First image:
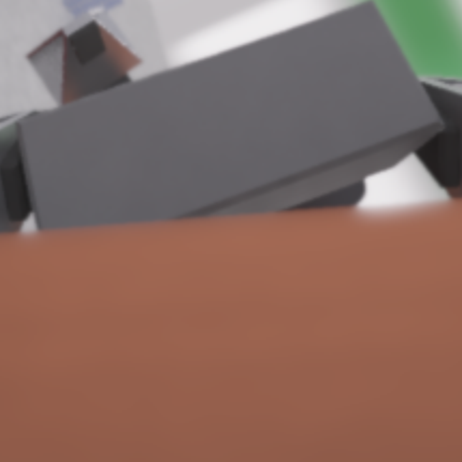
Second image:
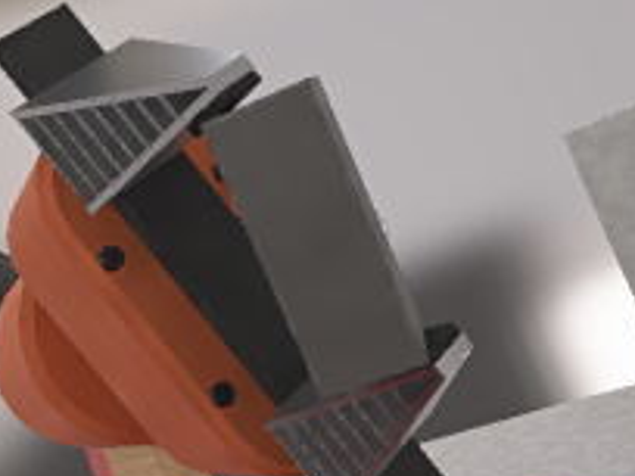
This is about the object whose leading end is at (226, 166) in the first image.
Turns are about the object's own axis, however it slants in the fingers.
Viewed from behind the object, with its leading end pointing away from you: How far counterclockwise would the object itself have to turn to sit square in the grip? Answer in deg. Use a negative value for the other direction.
-15
